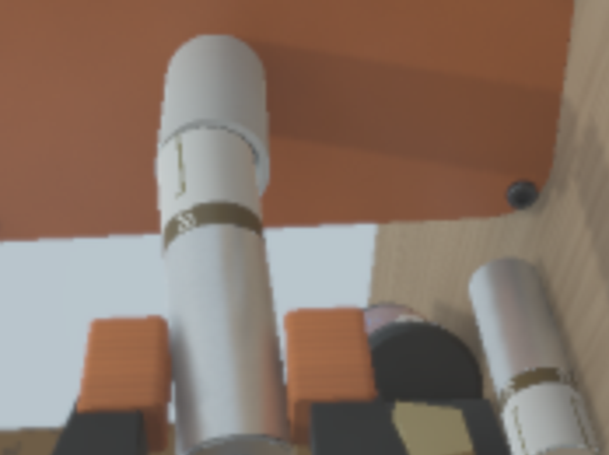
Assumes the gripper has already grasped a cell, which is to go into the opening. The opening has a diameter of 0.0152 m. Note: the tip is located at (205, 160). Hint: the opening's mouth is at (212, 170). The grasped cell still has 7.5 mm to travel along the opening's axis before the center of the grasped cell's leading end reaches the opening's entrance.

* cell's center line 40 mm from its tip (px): (230, 393)
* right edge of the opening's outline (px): (261, 172)
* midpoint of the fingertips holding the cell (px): (227, 336)
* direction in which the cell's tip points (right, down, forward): [-0.09, -0.81, 0.58]
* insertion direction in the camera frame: [0.00, -0.59, 0.81]
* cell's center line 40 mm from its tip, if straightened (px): (197, 324)
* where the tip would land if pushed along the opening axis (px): (206, 137)
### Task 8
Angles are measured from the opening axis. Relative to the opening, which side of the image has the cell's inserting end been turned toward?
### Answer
Left
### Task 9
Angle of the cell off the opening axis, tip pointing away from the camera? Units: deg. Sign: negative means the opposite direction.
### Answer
-18
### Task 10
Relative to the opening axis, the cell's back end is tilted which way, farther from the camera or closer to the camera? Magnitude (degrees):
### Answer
farther, 18 deg
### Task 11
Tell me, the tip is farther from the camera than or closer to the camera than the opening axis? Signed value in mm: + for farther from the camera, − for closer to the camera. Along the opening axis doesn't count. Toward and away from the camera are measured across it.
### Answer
-5.8
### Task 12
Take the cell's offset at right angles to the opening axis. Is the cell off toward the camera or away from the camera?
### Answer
toward the camera
